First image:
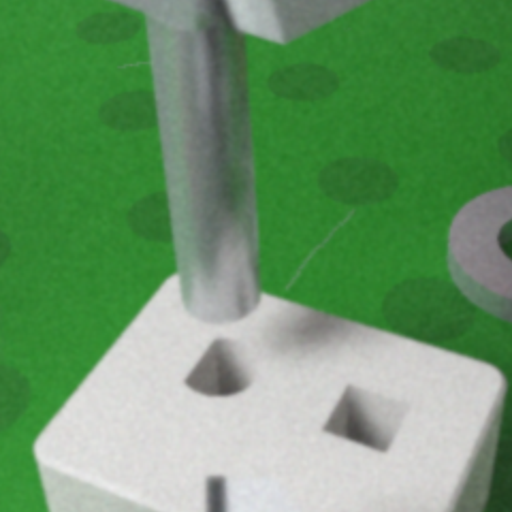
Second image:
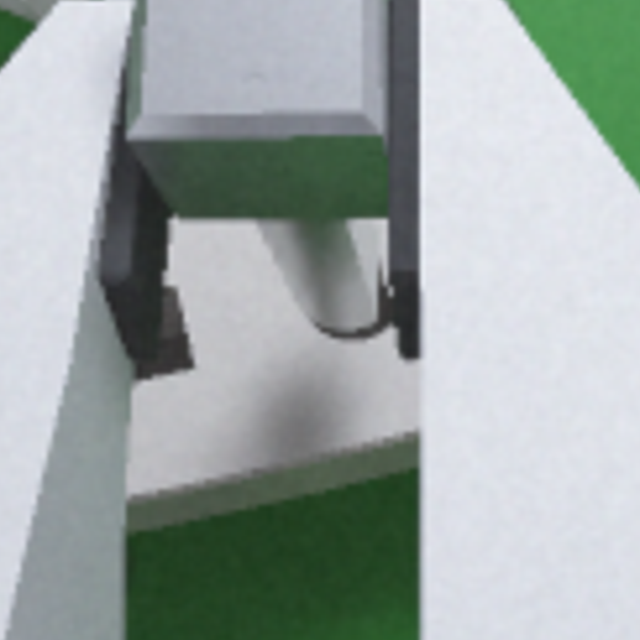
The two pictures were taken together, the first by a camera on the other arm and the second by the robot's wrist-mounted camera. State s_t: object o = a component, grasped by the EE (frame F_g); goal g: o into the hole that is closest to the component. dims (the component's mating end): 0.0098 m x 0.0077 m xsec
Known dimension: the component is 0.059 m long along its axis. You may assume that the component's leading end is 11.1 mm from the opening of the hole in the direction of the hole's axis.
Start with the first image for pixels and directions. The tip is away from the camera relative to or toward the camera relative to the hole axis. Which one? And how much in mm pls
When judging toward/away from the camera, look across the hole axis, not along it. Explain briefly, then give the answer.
The first image: tip at (221, 295), hole at (220, 367)
The second image: tip at (344, 275), hole at (352, 287)
Let g be the gap along the axis, d the offset away from the first image's camera, and s the offset to the right in the first image
s ≈ 0.8 mm
In the first image it looks 8.6 mm out along the axis: 0.69 g + 0.72 d = 8.6
In the second image it looks 1.2 mm out along the axis: 0.24 g - 0.89 d - 0.39 s = 1.2
Solving: g = 11.1 mm, d = 1.3 mm
Answer: away, 1.3 mm
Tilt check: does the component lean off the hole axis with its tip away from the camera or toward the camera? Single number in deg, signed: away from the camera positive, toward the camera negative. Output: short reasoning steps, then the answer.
Tip at (221, 295)
30 mm back along its center line: (201, 84)
If it were straight, that would be at (206, 82)
The difference has a component of 1.1 px toward the camera
At about 5.15 px/mm, that's 1.1 / 5.15 = 0.2 mm
Its back end leans asin(0.2 / 30) = 0° that way
Answer: 0
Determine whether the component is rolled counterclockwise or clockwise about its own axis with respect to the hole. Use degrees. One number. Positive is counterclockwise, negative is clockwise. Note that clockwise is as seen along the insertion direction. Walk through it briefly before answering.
Across its tip, its midline runs from (197, 282) to (245, 308)
Matched to the hole, that would run from (193, 287) to (249, 304)
So it's rolled about 13° clockwise
Answer: -13
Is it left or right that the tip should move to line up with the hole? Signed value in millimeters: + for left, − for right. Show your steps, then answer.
Tip at (221, 295), hole at (220, 367)
Gap along the axis ≈ 11.1 mm
Pushed straight in, it lands at (225, 359)
Its miss has a component of 6.2 px right
Scale that way ≈ 7.86 px/mm
Offset = 6.2 / 7.86 = 0.8 mm
Answer: 0.8
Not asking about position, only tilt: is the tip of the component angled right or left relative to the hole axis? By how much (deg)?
right, 1°
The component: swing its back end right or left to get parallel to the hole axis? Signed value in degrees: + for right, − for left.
1
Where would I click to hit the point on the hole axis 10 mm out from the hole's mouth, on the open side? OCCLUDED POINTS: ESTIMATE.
(215, 309)
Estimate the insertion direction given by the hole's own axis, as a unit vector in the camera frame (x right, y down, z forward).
[0.04, 0.76, 0.65]
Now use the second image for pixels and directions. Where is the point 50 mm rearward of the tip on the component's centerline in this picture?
(272, 70)
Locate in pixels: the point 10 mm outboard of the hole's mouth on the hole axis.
(342, 262)
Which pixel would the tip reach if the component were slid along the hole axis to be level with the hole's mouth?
(356, 302)
